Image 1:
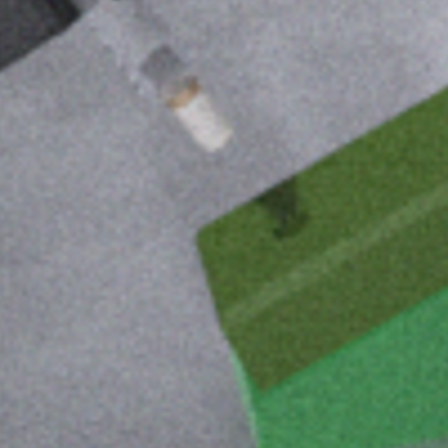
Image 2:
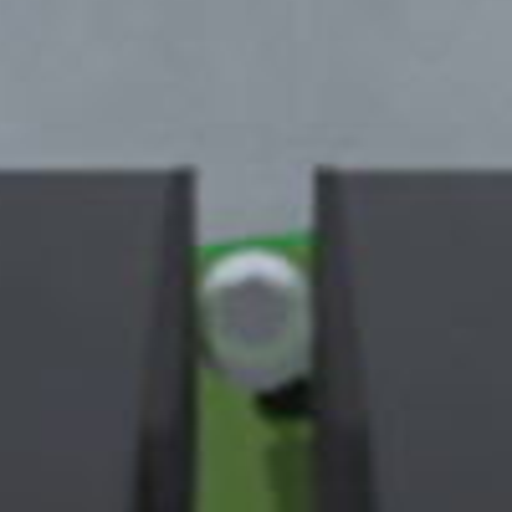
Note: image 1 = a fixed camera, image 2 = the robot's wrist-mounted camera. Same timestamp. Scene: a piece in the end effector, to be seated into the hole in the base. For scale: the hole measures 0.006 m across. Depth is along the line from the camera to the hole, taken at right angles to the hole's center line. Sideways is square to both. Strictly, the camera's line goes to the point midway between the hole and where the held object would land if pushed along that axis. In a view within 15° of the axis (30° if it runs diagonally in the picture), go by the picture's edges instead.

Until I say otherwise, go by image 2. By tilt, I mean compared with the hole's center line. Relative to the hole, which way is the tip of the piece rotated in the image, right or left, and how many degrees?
Left, 6 degrees

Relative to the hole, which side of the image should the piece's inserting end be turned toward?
Right

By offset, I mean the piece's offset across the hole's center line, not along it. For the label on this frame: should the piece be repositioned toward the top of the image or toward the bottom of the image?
Bottom

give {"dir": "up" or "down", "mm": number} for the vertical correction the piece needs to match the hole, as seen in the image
{"dir": "down", "mm": 10.3}

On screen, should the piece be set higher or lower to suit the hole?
lower
